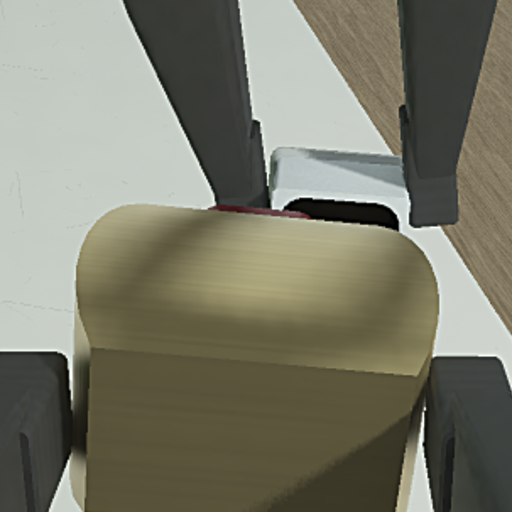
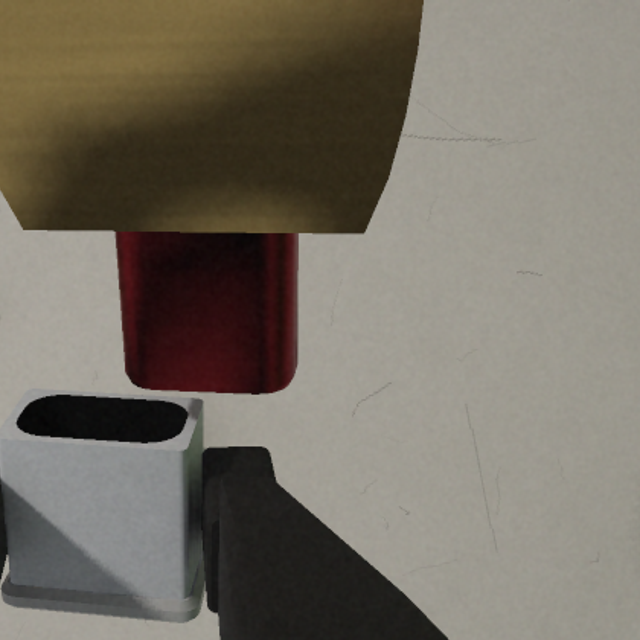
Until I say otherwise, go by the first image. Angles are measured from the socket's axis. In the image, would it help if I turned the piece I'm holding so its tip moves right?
Yes
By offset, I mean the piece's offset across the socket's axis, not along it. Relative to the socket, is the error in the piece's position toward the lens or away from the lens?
Toward the lens
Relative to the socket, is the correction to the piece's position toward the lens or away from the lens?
Away from the lens
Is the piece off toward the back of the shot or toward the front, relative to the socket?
Toward the front
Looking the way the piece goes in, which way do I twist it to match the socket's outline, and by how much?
Counterclockwise, 2°
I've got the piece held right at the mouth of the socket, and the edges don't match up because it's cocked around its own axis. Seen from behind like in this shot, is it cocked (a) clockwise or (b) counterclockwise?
a
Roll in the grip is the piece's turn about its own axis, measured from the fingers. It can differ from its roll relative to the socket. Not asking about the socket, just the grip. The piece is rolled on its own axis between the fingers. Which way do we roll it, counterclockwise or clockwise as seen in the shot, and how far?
Counterclockwise, 6°
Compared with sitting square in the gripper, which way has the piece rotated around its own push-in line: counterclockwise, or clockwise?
It has rotated clockwise, by 6 degrees.
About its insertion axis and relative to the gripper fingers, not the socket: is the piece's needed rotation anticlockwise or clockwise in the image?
anticlockwise
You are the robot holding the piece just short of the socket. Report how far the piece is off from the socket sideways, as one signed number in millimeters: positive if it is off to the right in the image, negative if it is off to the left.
-16 mm
